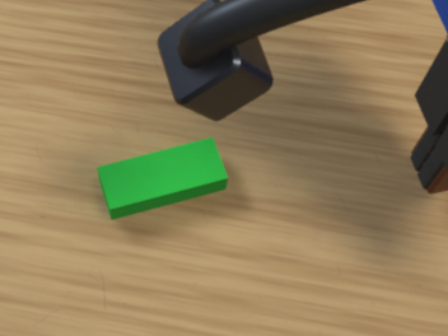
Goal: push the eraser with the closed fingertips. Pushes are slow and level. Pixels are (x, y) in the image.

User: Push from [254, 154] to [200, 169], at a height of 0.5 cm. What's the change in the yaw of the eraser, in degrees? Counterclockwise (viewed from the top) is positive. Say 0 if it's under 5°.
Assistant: 0
